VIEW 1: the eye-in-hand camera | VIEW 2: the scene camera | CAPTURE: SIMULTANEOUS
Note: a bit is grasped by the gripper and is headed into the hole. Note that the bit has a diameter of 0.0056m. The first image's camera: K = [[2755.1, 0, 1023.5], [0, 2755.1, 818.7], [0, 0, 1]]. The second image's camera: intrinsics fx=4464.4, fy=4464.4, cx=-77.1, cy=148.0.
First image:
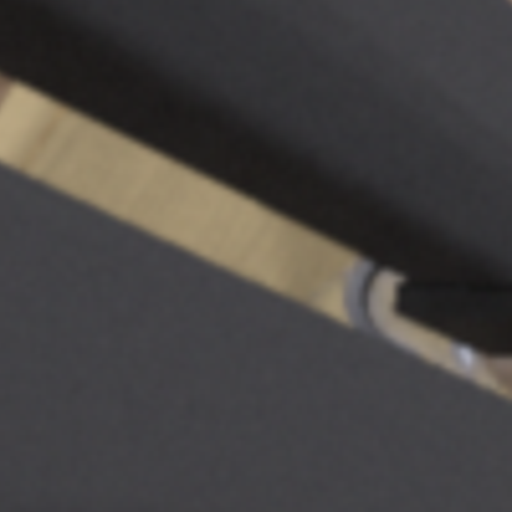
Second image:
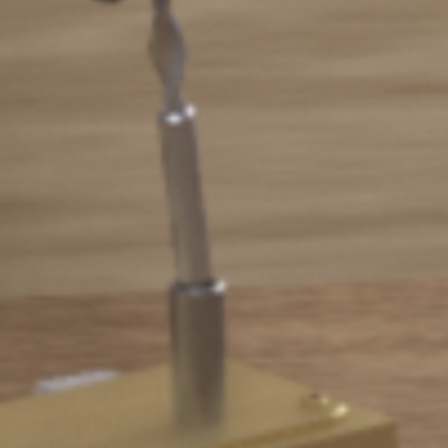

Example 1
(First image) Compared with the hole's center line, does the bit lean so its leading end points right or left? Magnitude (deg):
Hard to tell from this view: somewhere between 26 degrees left and 4 degrees right. A closer look or another angle would help.
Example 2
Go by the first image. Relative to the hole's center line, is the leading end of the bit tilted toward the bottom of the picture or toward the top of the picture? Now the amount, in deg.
Hard to tell from this view: somewhere between 38 degrees up and 8 degrees up. A closer look or another angle would help.
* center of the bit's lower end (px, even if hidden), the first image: [404, 302]
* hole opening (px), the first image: [402, 299]
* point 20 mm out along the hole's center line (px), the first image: [464, 259]
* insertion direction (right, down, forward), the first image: [-0.42, -0.03, 0.91]
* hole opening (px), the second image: [196, 282]
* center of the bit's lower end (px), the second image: [195, 279]
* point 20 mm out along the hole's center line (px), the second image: [193, 157]
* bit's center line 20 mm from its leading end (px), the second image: [180, 163]
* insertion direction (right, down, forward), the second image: [0.04, 0.97, 0.24]
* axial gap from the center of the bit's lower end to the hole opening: 0.7 mm
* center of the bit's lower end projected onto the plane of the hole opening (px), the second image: [195, 283]
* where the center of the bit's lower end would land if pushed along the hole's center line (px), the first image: [402, 303]
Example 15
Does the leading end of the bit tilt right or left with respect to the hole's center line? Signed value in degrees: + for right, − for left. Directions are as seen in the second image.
5
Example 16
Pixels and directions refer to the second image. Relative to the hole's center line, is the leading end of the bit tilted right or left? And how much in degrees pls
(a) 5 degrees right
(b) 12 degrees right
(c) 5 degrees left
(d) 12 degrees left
a
